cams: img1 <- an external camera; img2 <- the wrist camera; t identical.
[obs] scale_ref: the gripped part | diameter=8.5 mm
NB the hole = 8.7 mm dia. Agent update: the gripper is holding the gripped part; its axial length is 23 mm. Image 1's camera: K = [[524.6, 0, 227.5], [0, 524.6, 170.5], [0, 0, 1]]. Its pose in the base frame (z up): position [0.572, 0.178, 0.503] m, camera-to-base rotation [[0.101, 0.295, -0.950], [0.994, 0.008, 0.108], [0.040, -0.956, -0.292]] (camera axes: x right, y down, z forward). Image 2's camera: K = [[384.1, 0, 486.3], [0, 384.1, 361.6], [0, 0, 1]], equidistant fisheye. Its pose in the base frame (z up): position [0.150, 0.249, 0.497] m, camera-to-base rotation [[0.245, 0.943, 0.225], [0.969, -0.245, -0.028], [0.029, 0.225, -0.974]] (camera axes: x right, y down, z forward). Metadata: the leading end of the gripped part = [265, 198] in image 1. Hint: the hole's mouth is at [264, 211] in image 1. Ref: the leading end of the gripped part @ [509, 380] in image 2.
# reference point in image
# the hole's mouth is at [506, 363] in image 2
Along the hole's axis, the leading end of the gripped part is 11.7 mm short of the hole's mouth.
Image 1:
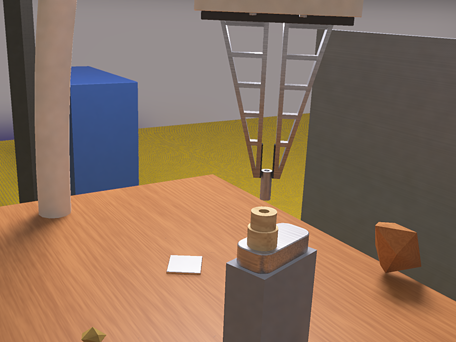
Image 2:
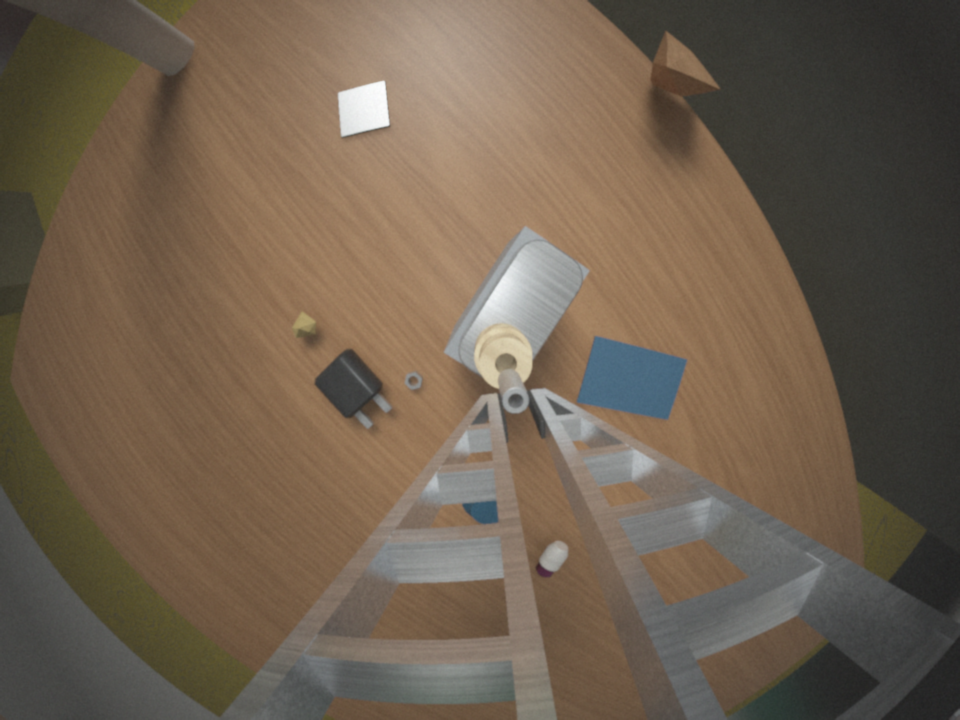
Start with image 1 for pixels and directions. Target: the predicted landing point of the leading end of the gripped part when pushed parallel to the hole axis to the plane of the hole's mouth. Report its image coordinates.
[264, 212]
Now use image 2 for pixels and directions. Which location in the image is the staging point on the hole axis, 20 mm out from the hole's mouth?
[510, 377]
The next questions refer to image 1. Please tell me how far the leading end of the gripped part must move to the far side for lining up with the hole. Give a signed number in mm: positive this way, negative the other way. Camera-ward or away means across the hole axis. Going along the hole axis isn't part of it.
3.4
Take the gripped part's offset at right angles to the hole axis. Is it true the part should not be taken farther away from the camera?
No
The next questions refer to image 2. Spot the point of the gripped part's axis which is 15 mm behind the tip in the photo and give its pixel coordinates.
[513, 392]
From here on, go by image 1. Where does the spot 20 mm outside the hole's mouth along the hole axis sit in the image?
[265, 187]
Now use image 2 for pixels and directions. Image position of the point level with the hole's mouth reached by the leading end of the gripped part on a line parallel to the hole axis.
[506, 372]
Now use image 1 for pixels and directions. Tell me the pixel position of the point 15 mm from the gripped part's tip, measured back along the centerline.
[266, 180]
